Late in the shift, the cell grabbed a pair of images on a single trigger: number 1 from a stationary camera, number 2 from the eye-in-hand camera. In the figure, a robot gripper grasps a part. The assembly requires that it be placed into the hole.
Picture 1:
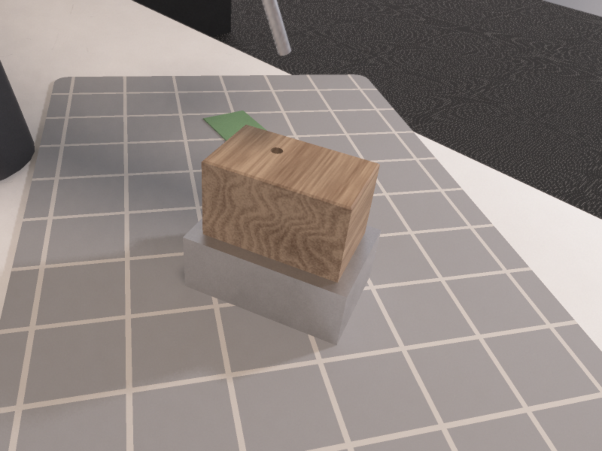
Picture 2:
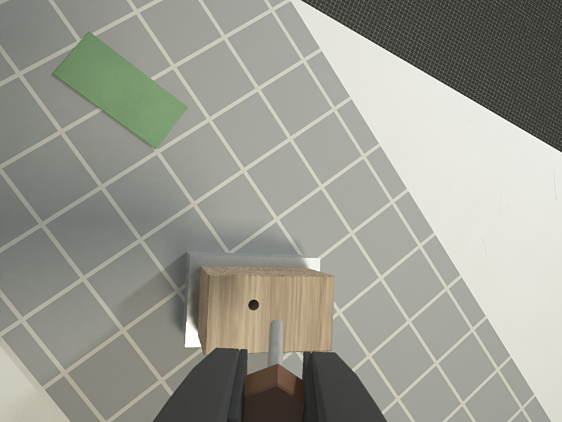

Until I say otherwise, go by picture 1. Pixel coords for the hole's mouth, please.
(276, 150)
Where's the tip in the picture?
(284, 51)
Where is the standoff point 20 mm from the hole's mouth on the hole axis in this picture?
(280, 106)
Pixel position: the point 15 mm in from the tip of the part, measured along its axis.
(273, 13)
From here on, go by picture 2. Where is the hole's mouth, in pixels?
(253, 305)
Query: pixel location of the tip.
(276, 325)
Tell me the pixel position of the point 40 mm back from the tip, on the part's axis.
(274, 393)
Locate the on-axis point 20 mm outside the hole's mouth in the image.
(263, 313)
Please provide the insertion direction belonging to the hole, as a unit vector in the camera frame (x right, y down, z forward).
[-0.26, 0.02, 0.96]
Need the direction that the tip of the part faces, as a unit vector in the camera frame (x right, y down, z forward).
[0.01, -0.23, 0.97]
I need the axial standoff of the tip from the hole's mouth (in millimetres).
41.9 mm
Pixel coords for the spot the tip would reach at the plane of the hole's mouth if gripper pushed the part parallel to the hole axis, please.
(253, 305)
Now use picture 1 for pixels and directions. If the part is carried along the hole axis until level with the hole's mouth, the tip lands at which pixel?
(276, 150)
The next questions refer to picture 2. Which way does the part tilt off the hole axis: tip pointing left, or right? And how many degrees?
Right, 15.6 degrees
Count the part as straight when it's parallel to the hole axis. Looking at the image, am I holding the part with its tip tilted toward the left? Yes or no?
No
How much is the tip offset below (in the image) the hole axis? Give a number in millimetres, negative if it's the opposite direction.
0.1
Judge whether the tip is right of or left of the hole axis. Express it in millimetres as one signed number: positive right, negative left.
0.0
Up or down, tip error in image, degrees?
Up 14.8°
